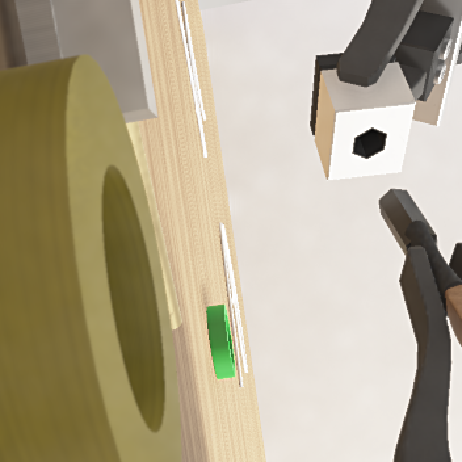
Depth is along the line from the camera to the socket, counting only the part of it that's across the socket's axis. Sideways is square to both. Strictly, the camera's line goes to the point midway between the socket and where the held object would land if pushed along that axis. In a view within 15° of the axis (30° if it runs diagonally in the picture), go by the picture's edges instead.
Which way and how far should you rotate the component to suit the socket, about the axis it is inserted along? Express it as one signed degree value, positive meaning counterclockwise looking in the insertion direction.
-14°
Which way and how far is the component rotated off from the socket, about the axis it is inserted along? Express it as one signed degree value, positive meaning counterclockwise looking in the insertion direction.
+14°
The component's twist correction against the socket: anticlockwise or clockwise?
The twist correction is clockwise.
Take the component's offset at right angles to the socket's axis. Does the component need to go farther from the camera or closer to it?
Closer to the camera, by 1.7 mm.
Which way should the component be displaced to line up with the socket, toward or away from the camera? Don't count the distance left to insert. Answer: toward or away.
toward
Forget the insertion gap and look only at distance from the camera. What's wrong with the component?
Too far from the camera.
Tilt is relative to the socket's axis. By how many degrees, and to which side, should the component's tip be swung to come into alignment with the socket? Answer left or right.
7 degrees, right
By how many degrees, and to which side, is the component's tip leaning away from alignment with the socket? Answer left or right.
7 degrees, left
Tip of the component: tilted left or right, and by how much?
Left by 7°
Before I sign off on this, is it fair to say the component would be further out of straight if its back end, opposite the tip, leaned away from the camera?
No
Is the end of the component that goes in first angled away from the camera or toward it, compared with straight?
away
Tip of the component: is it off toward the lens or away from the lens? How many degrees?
Away from the lens, 7°
